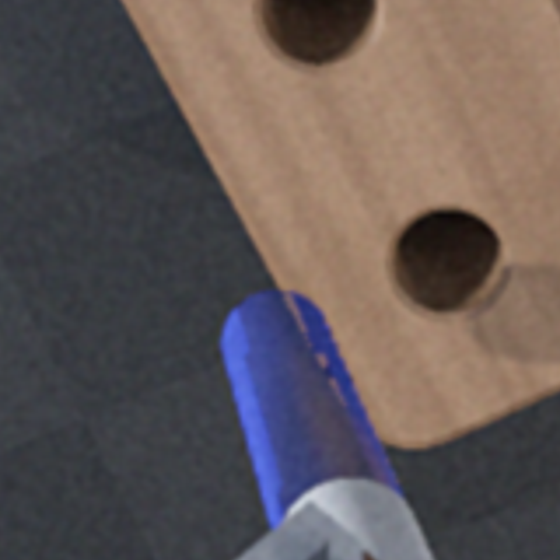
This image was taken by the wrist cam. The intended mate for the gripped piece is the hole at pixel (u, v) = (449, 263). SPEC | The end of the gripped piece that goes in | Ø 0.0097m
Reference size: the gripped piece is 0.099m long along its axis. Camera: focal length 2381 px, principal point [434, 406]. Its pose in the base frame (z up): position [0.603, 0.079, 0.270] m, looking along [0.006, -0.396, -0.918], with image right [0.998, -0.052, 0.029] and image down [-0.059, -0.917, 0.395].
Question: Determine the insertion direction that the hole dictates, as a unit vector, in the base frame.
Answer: [0.00, 0.00, -1.00]

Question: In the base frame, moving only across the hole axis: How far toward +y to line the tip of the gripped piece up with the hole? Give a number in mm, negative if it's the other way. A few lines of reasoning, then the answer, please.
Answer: Move to the right ≈ 15.7 mm, along [1.00, -0.06, 0.00]
Move further from the camera ≈ -2.9 mm, along [-0.06, -1.00, 0.00]
y: 15.7 × -0.06 + -2.9 × -1.0 = 2.0 mm
Final answer: 2.0

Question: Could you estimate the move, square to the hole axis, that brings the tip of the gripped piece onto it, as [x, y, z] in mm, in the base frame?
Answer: [15.9, 2.0, 0.0]

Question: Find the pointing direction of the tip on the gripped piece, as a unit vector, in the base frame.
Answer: [-0.14, -0.07, -0.99]

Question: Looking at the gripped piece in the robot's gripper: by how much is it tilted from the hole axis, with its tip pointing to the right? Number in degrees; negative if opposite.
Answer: -8

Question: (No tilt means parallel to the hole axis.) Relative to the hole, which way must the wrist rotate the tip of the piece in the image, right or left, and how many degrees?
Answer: Right, 8 degrees

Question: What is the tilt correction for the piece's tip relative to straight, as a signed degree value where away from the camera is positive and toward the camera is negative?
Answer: -4°

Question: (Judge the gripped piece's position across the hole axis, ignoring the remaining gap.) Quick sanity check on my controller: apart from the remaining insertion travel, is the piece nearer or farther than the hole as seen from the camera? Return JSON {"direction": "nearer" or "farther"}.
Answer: {"direction": "farther"}

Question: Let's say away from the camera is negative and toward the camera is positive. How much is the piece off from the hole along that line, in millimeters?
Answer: -2.9 mm

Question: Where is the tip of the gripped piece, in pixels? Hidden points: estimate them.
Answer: [276, 339]

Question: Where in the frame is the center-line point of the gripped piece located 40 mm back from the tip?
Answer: [332, 498]

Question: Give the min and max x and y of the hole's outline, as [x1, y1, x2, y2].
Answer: [392, 210, 505, 316]

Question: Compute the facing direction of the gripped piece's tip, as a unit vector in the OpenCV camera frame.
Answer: [-0.17, -0.32, 0.93]

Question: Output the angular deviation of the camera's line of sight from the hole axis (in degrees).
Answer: 20°

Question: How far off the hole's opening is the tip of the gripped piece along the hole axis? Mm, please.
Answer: 11.4 mm

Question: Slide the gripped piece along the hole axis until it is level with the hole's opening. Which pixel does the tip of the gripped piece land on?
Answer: [280, 293]

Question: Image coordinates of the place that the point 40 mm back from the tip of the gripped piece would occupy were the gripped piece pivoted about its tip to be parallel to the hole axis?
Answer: [259, 540]
